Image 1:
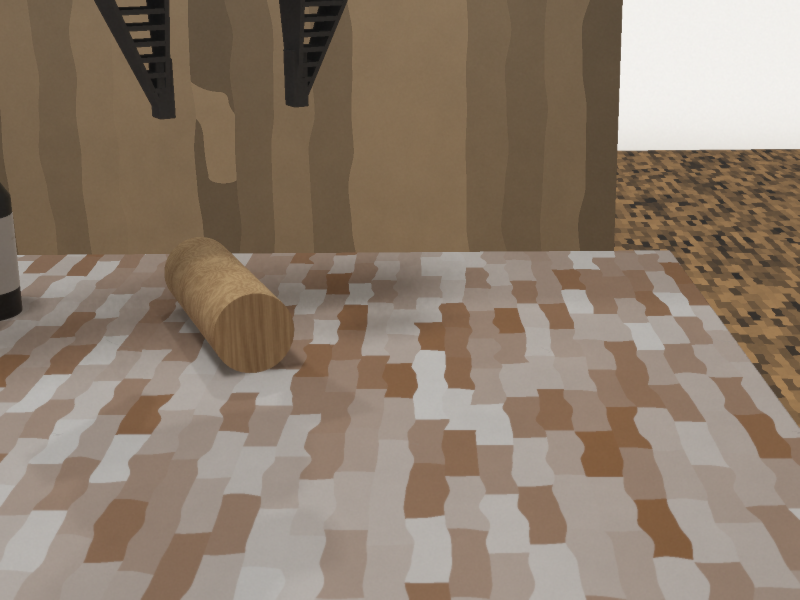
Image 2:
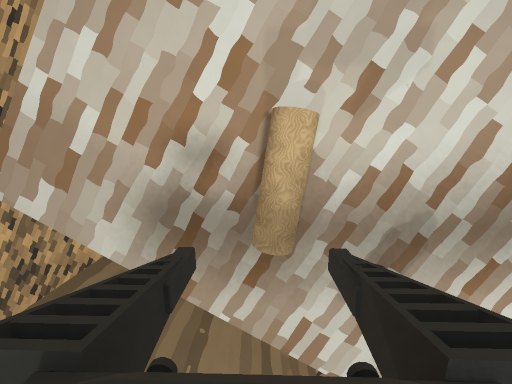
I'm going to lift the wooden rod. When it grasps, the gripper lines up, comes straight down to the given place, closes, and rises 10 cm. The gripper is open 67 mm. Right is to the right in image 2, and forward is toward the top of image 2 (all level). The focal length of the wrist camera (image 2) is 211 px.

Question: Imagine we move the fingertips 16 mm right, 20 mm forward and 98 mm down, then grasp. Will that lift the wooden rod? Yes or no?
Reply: Yes

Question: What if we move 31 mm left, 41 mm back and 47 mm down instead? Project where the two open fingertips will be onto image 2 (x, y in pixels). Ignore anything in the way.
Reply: (177, 276) and (264, 277)

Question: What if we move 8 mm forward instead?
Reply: (195, 243) and (329, 244)
